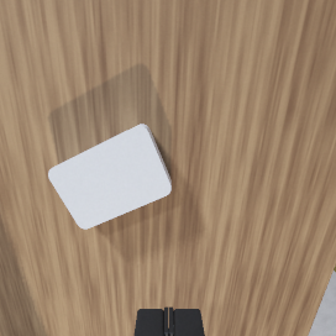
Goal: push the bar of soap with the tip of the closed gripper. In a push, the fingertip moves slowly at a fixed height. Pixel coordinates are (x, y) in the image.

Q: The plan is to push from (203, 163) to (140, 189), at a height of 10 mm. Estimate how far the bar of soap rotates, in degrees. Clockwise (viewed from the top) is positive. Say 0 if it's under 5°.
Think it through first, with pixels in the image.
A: In the image, it goes mostly left.
The center of mass is at (112, 178).
The push's line passes below the center of mass.
Pushing left, below the center of mass, turns it clockwise.
Answer: 23
